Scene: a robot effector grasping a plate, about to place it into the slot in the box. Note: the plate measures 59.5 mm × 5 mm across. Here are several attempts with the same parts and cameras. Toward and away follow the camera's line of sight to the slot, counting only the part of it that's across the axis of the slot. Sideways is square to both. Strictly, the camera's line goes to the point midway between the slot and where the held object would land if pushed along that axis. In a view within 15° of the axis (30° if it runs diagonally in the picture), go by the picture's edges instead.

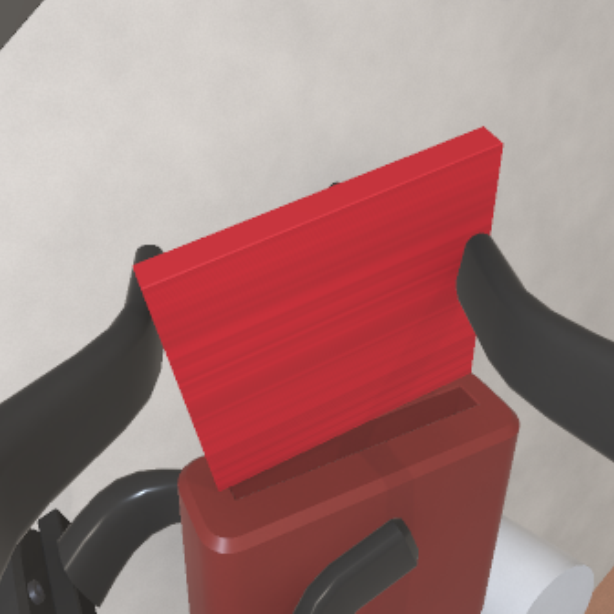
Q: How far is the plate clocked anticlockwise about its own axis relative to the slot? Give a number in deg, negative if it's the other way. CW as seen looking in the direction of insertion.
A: -2.9
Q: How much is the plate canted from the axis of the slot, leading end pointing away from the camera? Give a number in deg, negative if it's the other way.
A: +17.2
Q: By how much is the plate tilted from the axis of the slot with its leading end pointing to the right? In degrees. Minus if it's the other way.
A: +3.7

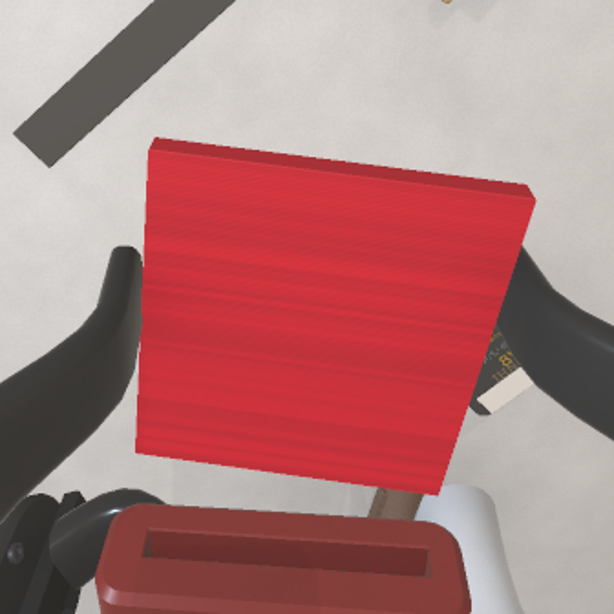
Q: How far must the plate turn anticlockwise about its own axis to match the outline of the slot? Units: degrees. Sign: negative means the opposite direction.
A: -0.5
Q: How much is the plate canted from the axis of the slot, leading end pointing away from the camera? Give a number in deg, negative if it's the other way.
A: +0.4
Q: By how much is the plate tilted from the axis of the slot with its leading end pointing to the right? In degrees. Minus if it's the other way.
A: -7.2

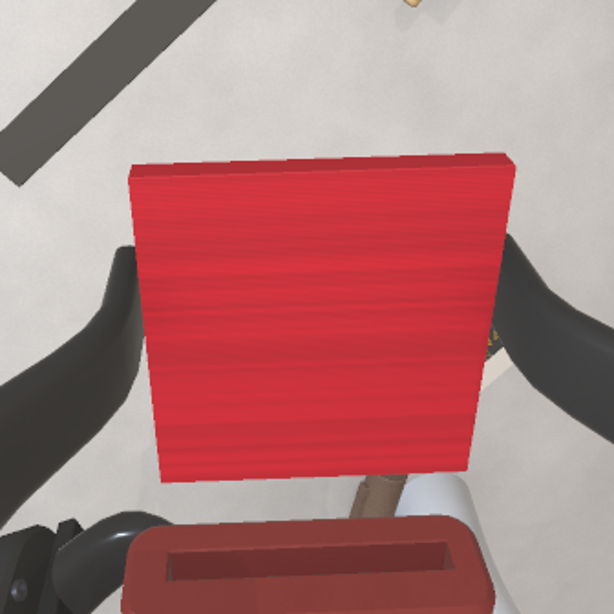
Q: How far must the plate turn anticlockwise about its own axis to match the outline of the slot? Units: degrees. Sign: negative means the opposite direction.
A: 0.0
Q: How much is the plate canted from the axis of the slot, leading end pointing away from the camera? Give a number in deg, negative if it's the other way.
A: 0.0
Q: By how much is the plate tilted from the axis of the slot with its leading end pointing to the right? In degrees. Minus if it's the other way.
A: 0.0

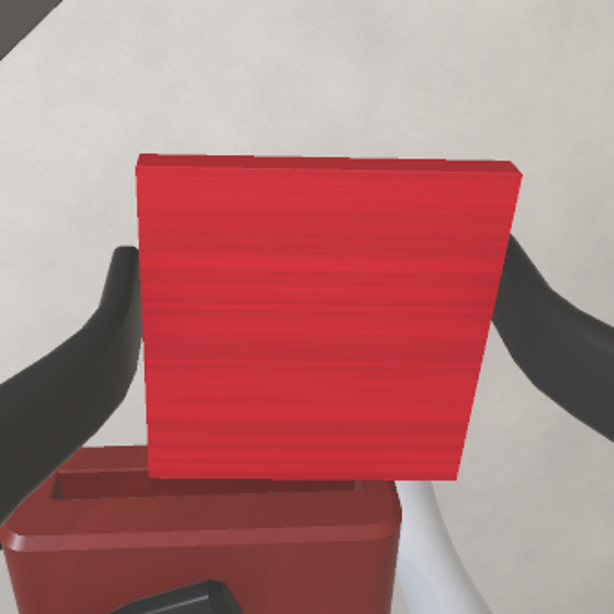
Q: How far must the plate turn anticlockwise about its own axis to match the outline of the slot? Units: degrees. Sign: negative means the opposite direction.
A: +0.7
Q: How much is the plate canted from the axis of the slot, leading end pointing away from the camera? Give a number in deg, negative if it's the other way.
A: -0.7
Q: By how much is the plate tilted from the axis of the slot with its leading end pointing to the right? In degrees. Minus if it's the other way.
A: -2.4

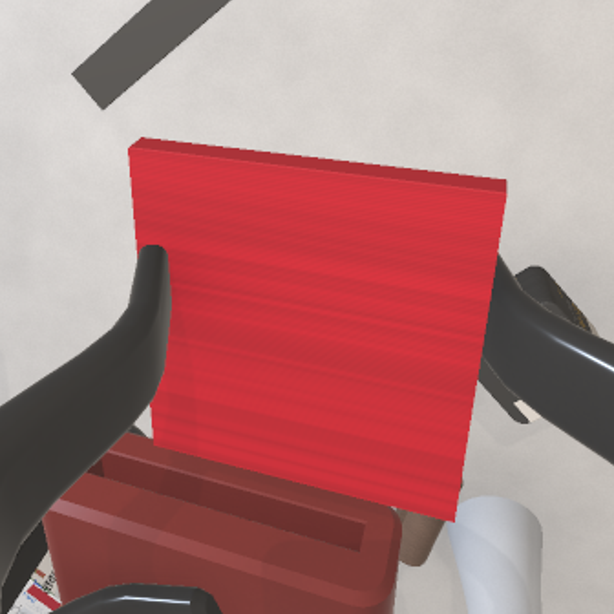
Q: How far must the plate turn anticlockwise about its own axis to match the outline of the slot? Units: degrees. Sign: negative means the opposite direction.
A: -0.8
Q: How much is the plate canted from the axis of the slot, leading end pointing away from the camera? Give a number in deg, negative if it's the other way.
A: -2.0
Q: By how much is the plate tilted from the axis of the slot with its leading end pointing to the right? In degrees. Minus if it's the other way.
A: -0.8

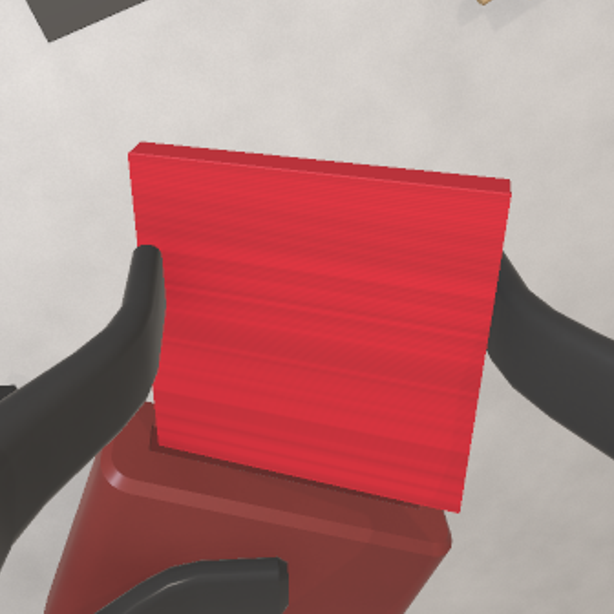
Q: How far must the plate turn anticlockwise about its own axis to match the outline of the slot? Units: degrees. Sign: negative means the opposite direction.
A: +18.3
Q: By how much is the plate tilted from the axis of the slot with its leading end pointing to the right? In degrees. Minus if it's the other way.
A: +18.3

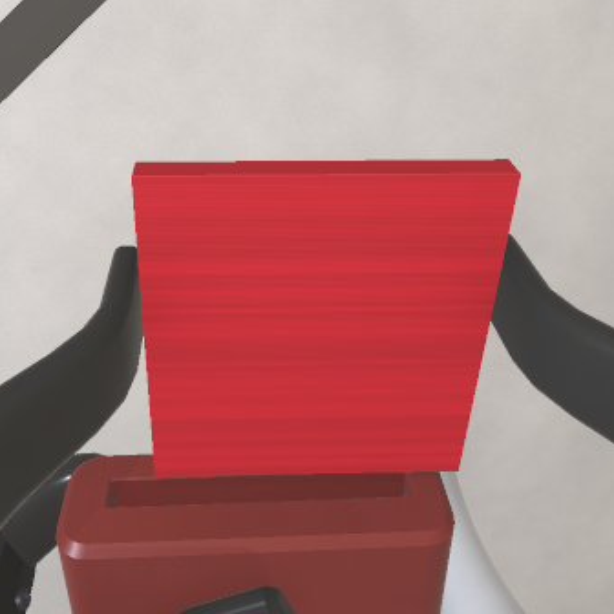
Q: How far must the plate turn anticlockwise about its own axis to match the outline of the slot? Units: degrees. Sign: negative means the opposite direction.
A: 0.0
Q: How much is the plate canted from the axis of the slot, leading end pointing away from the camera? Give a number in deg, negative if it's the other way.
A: +1.4
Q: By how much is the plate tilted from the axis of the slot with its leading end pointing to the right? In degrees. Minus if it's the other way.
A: -1.7
